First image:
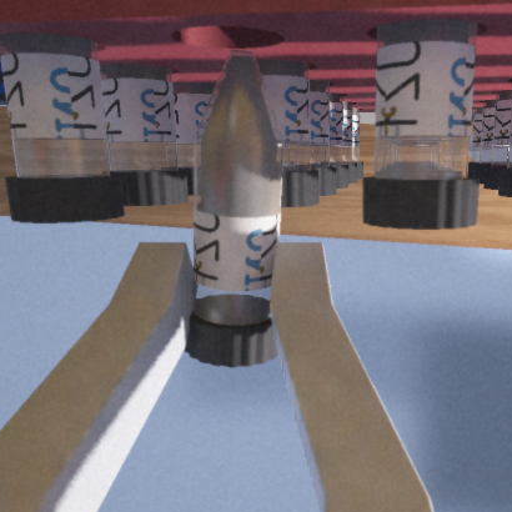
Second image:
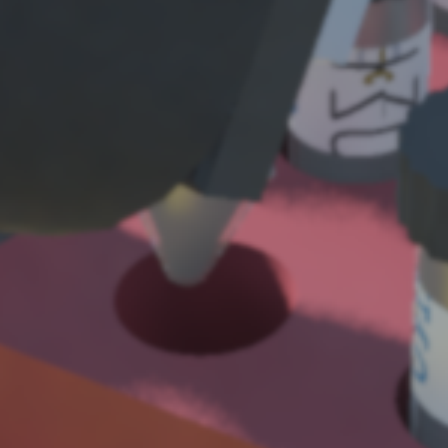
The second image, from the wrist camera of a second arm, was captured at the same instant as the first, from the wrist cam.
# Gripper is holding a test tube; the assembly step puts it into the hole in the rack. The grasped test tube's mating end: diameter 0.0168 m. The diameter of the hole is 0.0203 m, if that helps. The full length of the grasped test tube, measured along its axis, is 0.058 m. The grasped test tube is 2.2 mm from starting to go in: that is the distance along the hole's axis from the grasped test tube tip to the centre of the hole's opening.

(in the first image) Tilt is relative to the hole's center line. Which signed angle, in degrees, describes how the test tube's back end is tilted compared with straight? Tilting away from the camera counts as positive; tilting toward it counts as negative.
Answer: +5°

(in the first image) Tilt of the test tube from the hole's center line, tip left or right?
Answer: right
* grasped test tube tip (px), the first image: [242, 51]
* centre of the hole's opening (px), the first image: [228, 38]
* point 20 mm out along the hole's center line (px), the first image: [233, 153]
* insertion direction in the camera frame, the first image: [0.00, -0.97, -0.26]
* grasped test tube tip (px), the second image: [186, 272]
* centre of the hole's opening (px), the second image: [205, 295]
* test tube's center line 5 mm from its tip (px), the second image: [188, 236]
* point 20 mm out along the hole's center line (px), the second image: [195, 145]
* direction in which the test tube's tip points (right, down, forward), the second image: [-0.09, 0.72, 0.69]
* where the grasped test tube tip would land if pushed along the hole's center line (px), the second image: [187, 288]
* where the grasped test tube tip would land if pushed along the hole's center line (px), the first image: [241, 38]

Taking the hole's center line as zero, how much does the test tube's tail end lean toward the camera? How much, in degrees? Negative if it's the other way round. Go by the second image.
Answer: 0
